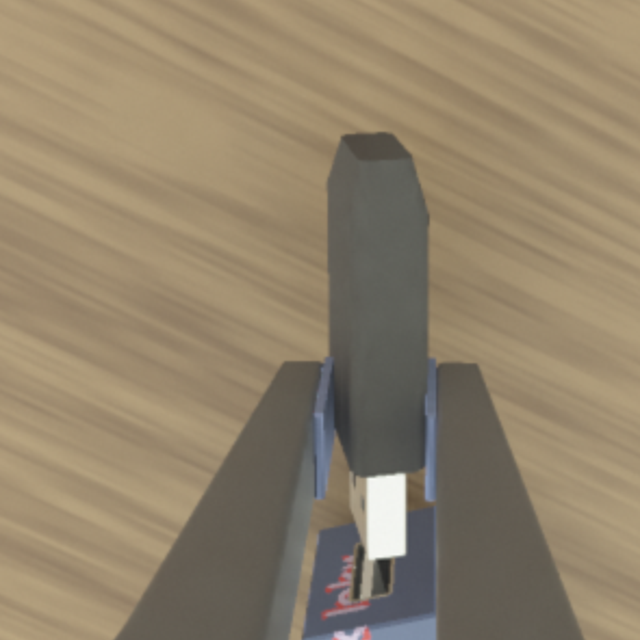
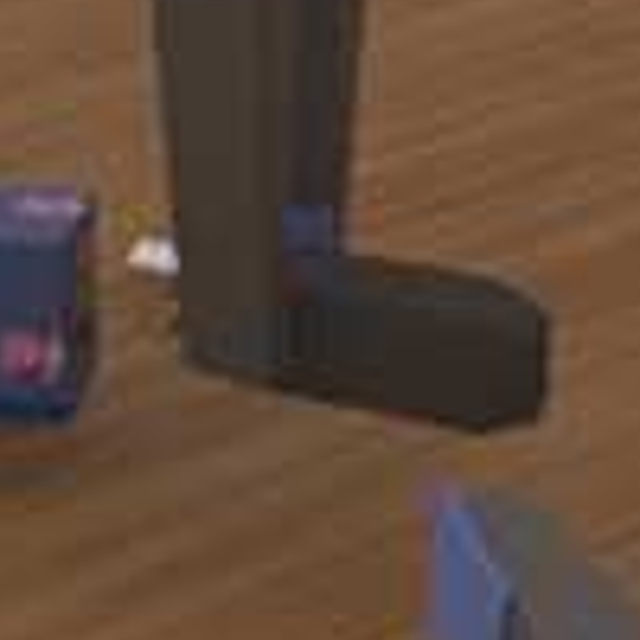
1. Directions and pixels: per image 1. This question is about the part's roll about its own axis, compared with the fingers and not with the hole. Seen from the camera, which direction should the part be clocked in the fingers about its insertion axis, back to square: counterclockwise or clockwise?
clockwise
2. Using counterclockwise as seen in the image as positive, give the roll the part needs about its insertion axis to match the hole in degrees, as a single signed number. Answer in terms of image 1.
-14
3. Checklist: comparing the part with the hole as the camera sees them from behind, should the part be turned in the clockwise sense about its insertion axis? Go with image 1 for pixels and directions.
Yes
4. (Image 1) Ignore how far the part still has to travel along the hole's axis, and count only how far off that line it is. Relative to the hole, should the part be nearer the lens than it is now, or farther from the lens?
Farther
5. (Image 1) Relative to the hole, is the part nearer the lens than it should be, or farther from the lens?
Nearer
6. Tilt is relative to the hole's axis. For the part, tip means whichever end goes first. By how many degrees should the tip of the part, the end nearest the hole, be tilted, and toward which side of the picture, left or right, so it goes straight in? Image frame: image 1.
13° to the right
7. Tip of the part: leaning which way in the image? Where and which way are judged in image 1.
Left
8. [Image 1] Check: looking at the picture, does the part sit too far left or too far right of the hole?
Too far right
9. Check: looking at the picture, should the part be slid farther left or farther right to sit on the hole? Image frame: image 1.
Farther left
